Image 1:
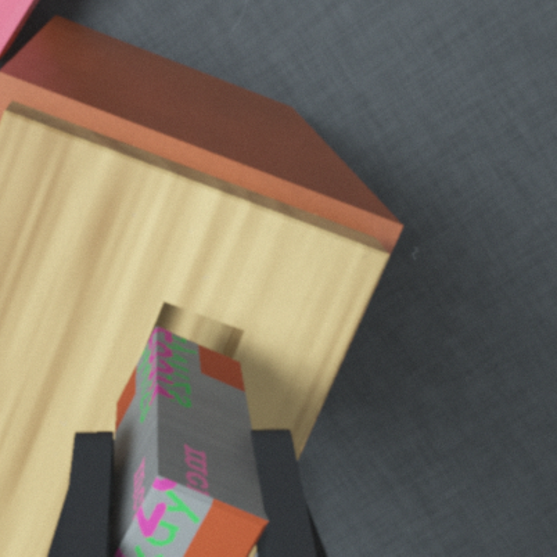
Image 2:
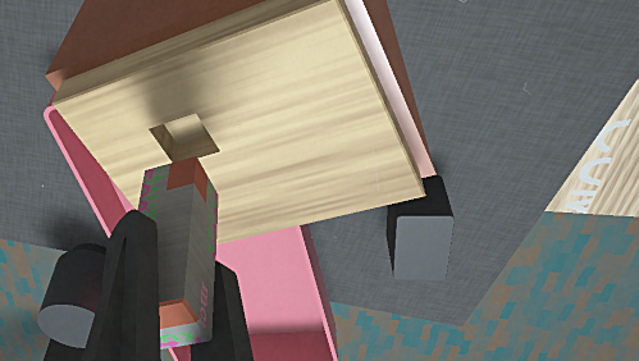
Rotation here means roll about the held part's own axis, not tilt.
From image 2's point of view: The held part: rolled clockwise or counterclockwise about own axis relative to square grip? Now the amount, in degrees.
Clockwise, 26°

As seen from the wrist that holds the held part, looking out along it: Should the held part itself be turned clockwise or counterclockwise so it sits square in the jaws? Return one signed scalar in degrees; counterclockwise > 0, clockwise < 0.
26

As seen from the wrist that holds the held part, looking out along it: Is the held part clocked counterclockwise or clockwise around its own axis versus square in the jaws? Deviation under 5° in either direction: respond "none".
Clockwise

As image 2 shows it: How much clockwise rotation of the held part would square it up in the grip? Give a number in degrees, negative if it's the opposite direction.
-26
